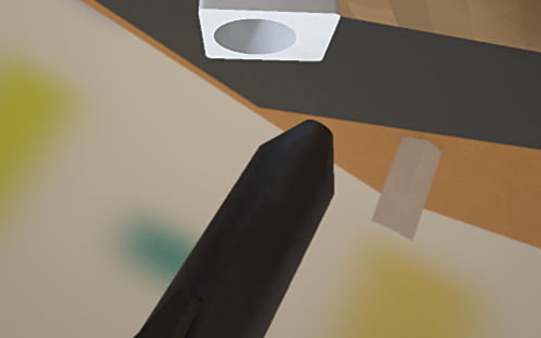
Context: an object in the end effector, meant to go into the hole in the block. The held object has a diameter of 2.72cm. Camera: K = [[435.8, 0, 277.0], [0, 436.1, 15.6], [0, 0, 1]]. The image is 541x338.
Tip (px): [318, 130]
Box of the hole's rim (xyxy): [213, 18, 296, 54]
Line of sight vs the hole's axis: 65°
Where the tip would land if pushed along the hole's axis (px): [315, 54]
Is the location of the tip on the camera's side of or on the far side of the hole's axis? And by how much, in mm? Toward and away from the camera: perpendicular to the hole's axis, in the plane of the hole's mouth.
14.6 mm to the far side
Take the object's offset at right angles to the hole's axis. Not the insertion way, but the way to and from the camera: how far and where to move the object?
14.6 mm closer to the camera
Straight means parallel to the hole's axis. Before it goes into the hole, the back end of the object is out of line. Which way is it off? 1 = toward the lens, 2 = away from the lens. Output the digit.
1
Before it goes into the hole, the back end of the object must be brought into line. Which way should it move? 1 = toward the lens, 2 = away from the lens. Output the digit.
2
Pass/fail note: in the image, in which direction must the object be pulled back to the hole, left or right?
Left
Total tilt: 33°
